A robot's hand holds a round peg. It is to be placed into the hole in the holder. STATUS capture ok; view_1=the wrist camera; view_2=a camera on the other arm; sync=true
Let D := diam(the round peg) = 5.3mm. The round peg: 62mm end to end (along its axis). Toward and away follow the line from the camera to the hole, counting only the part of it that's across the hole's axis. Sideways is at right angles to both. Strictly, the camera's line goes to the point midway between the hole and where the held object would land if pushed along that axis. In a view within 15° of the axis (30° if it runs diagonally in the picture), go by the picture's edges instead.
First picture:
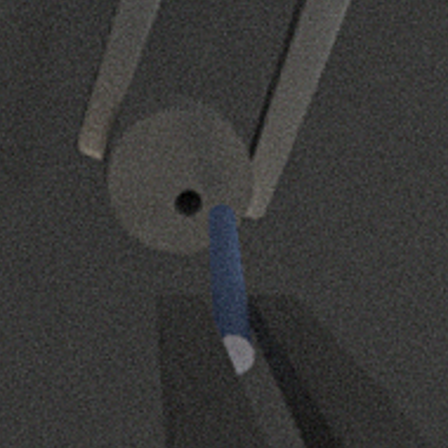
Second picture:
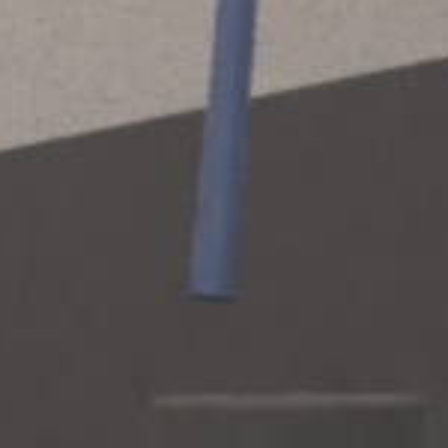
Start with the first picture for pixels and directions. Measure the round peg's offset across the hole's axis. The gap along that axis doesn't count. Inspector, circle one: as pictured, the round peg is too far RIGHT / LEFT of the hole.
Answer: Right
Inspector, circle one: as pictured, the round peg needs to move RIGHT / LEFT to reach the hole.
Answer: Left
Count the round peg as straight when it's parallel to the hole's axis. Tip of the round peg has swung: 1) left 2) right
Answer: 2
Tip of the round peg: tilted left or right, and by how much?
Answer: Right by 7°
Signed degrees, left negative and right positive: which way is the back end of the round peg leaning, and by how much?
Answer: -7°
